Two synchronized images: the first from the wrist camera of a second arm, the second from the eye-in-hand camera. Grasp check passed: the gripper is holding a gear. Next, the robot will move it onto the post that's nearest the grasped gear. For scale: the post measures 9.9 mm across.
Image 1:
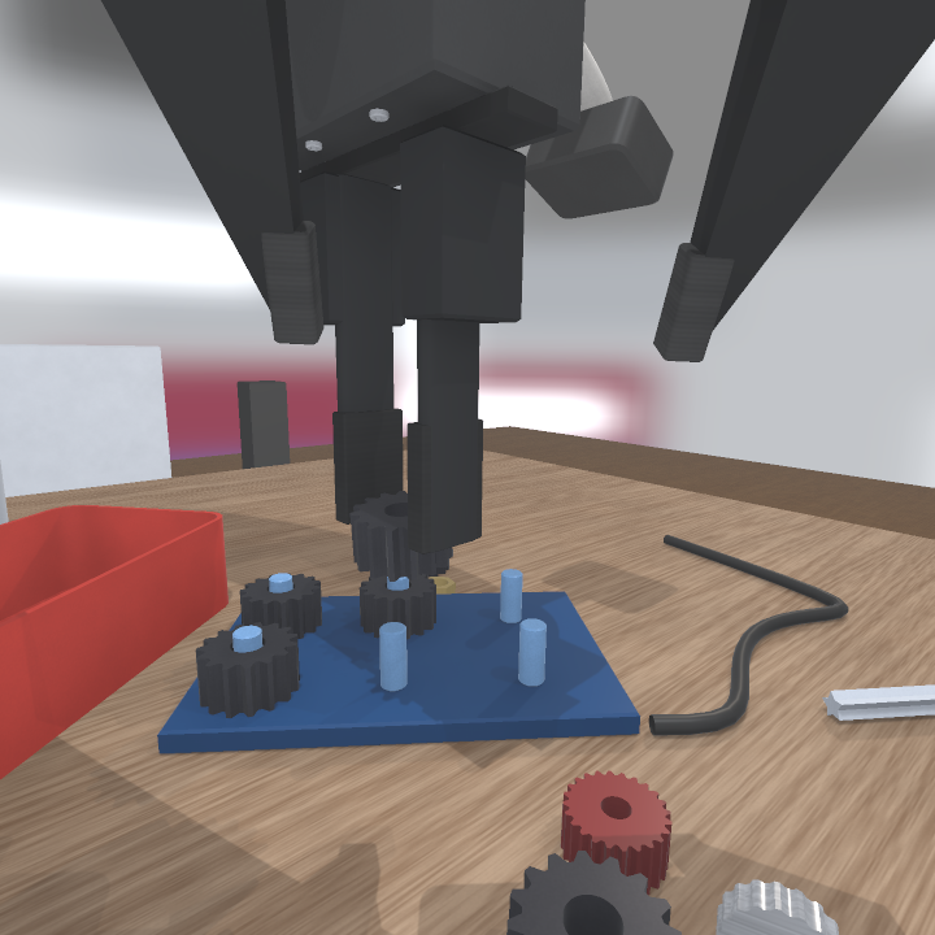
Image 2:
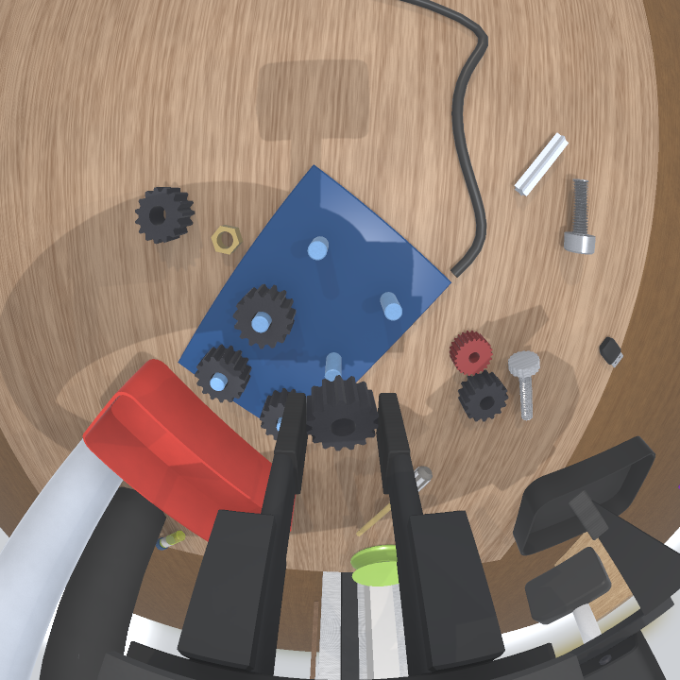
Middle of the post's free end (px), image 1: [393, 627]
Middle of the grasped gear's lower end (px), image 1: [403, 556]
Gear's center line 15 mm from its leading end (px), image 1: [401, 517]
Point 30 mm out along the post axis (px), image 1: [391, 549]
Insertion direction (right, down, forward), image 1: [-0.01, 0.98, 0.19]
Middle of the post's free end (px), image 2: [332, 377]
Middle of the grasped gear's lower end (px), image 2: [340, 402]
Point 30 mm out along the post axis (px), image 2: [331, 407]
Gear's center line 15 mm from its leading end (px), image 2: [342, 422]
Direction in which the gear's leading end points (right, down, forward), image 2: [-0.08, -0.52, 0.85]
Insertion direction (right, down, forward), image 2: [0.01, -0.41, 0.91]
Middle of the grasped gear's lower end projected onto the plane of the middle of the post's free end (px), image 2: [340, 374]
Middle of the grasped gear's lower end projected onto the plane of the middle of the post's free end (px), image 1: [404, 629]

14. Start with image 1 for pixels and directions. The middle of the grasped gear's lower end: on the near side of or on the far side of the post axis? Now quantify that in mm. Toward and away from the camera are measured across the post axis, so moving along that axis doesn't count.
Near side, 2.3 mm

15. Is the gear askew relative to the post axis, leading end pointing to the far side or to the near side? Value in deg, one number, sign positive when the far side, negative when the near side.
+8

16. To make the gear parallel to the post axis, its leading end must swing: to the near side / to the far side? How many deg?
Near side, 8°

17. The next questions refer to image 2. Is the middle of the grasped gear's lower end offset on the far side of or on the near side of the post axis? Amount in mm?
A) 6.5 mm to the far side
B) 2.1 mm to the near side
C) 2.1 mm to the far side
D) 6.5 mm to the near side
B

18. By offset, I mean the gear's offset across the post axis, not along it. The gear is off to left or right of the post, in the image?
Right

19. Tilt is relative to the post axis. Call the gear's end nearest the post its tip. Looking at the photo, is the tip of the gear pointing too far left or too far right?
It's pointing too far left.

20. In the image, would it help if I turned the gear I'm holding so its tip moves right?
Yes
